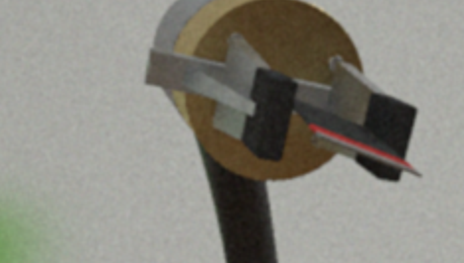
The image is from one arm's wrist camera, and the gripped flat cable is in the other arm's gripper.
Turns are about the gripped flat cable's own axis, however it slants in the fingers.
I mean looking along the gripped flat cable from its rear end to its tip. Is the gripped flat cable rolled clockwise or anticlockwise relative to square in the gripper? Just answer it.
anticlockwise
